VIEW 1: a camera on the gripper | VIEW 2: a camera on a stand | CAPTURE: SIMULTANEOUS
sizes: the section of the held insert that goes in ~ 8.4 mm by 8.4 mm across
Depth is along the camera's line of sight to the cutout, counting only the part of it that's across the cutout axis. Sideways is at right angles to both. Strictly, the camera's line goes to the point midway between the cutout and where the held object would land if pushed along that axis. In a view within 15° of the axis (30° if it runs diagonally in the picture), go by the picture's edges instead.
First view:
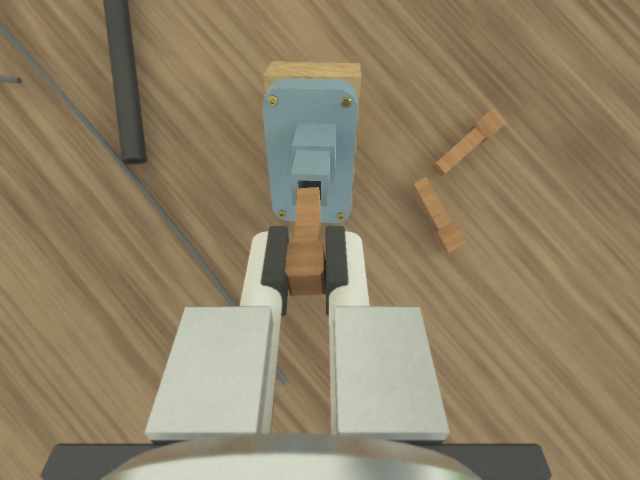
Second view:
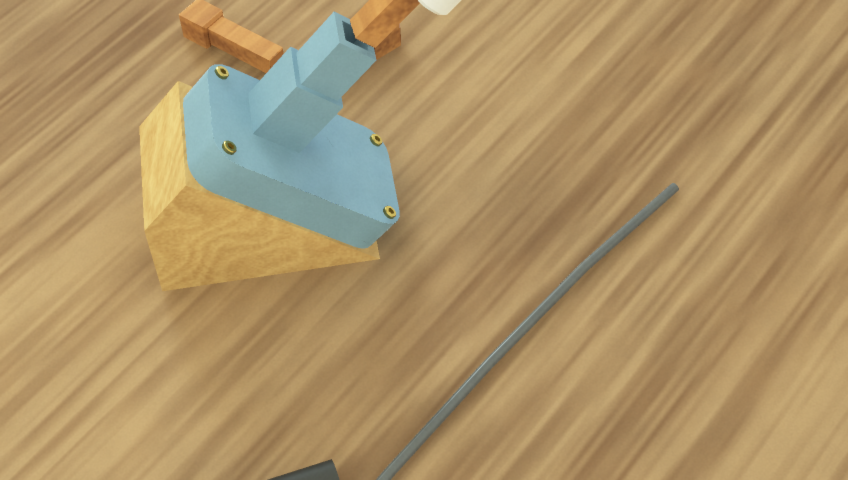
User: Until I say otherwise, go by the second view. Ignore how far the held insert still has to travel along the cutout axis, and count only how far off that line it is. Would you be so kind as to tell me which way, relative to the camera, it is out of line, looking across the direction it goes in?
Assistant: Away from the camera

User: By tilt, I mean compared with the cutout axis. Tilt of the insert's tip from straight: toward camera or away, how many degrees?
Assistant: Toward, 5°

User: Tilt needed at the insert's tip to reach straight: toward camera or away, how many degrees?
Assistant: Away, 5°

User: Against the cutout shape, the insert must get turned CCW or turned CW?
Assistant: CW

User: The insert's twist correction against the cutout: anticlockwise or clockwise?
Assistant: The twist correction is clockwise.

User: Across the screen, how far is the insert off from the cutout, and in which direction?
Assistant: 1.3 mm to the right

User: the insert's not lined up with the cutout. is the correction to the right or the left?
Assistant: to the left

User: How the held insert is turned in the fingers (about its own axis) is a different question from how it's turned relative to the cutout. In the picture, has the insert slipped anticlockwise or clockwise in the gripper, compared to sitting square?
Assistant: anticlockwise

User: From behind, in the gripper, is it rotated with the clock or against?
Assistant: against

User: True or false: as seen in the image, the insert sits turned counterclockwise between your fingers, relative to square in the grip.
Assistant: True
